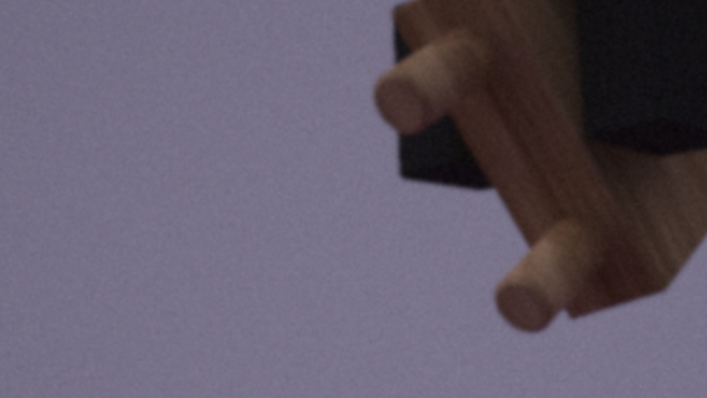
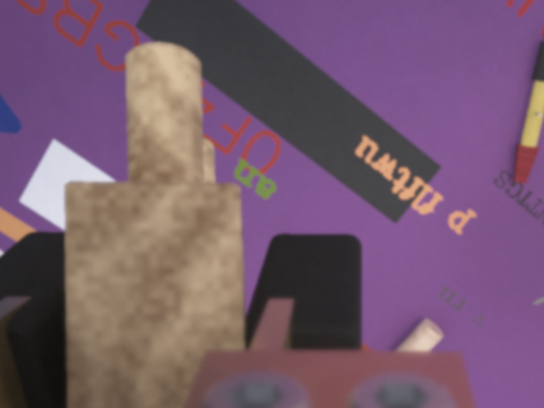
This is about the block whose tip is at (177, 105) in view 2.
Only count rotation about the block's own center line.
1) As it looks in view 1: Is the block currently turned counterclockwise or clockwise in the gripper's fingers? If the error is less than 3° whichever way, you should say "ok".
Counterclockwise
